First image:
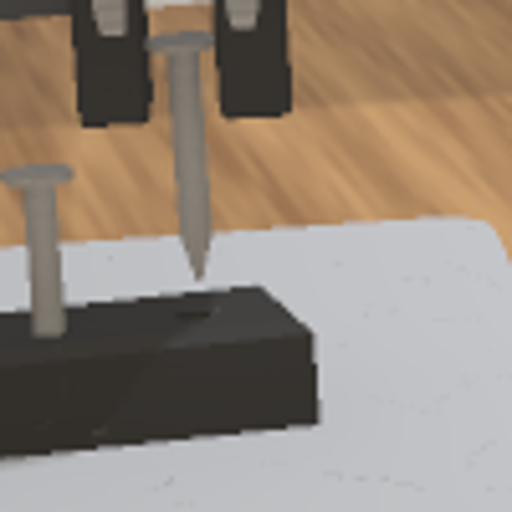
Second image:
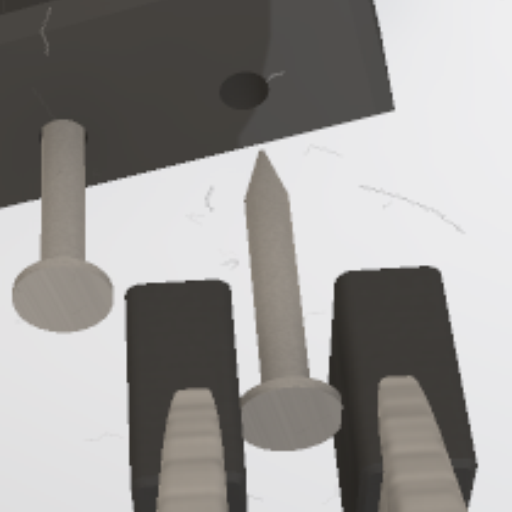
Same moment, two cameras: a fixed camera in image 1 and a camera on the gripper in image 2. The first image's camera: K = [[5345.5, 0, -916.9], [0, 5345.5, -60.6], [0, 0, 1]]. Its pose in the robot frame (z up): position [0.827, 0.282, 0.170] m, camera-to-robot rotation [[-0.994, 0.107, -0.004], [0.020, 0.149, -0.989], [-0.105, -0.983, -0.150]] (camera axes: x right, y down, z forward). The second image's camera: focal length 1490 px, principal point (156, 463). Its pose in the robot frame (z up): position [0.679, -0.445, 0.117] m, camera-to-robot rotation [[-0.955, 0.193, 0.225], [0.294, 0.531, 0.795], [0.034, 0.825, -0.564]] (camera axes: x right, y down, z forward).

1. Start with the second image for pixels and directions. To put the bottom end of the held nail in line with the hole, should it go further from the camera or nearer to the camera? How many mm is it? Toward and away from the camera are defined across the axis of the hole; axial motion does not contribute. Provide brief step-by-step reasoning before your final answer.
The second image: tip at (261, 152), hole at (244, 91)
The first image: tip at (199, 281), hole at (192, 315)
Let g be the gap along the axis, d the offset away from the second image's camera, and s the offset to the right in the second image
s ≈ 1.0 mm
In the second image it looks 5.5 mm out along the axis: 0.67 g + 0.74 d = 5.5
In the first image it looks 4.0 mm out along the axis: 0.97 g - 0.24 d + 0.01 s = 4.0
Solving: g = 4.9 mm, d = 3.0 mm
So: 3.0 mm nearer
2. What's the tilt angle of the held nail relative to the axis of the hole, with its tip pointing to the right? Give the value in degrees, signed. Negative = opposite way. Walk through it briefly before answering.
Tip at (261, 152)
30 mm back along its center line: (289, 419)
If it were straight, that would be at (289, 419)
The difference has a component of 0.0 px to the left
At about 12.65 px/mm, that's 0.0 / 12.65 = 0.0 mm
Its rear end leans asin(0.0 / 30) = 0° that way
So: 0
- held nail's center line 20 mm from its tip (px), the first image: (187, 120)
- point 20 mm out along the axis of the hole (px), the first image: (180, 155)
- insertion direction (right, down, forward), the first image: [0.11, 0.98, 0.15]
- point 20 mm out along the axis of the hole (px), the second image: (260, 255)
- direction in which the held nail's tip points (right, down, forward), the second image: [-0.03, -0.83, 0.56]
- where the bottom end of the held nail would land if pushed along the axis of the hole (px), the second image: (257, 115)
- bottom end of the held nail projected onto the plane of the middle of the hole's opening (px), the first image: (202, 321)
